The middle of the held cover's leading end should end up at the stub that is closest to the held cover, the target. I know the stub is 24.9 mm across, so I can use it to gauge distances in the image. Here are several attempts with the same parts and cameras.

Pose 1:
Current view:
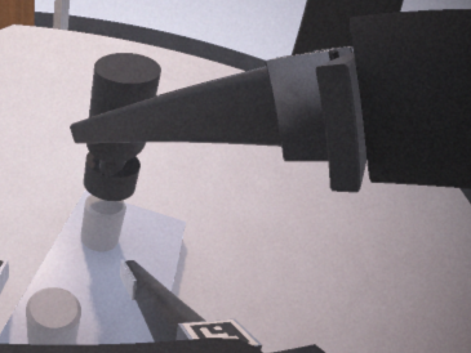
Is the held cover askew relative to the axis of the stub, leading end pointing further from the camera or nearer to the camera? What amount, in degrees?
0 deg
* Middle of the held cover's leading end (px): (109, 184)
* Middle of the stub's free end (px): (106, 202)

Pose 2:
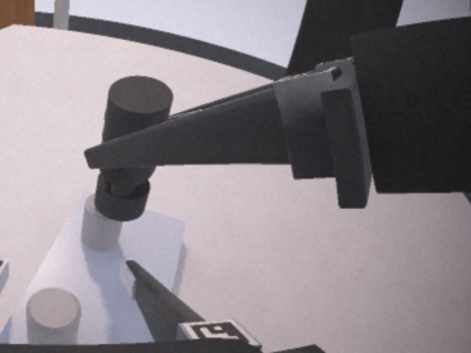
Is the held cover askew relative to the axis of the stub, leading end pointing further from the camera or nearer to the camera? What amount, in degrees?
0 deg
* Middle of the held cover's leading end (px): (119, 204)
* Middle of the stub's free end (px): (106, 202)

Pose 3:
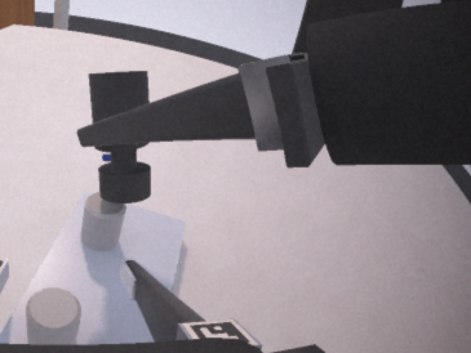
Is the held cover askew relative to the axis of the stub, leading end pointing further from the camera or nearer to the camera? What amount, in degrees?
Nearer, 17 deg
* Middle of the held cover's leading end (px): (125, 194)
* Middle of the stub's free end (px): (106, 202)
